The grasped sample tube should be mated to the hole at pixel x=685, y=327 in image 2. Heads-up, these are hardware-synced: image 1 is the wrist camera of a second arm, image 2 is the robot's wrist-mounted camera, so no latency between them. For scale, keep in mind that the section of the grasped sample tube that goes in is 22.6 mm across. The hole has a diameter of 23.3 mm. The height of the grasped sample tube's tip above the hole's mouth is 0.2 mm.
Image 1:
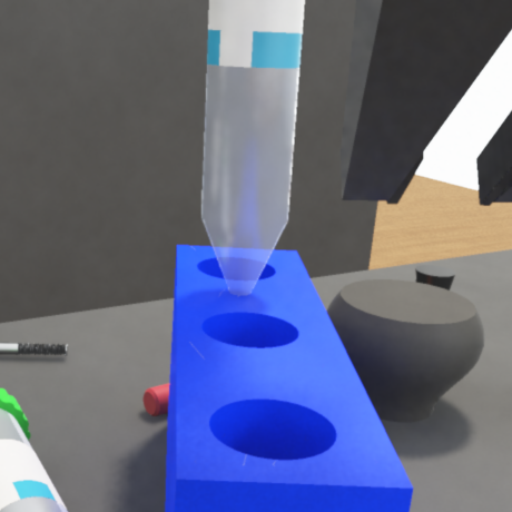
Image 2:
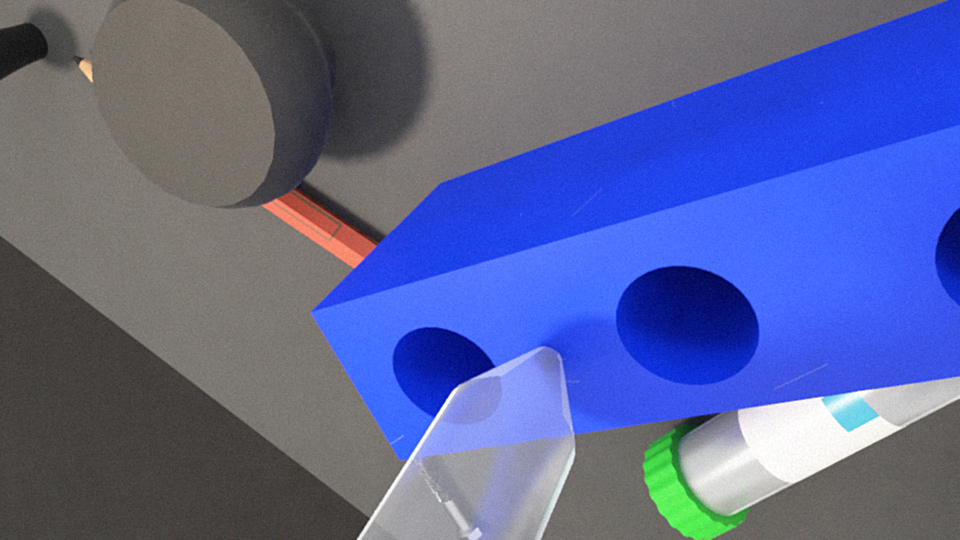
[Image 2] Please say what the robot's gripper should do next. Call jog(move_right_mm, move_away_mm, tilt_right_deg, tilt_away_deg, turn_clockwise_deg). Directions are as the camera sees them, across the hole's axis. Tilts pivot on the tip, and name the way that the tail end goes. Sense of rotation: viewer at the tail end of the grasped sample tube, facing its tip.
jog(19.3, -18.1, 0, -2, 0)
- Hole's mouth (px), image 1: x=250, y=329
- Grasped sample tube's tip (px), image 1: x=240, y=292
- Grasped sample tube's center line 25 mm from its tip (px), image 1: x=245, y=200
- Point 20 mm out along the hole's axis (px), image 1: x=257, y=248
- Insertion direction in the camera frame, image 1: [-0.06, 0.93, 0.35]
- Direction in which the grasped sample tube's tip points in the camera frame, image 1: [-0.04, 0.94, 0.33]
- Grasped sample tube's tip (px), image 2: x=547, y=359
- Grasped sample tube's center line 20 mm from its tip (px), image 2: x=508, y=431
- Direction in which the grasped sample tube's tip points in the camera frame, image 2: [0.38, -0.51, 0.77]
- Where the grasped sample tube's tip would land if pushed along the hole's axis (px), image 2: x=547, y=358
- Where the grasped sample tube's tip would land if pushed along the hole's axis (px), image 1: x=240, y=293
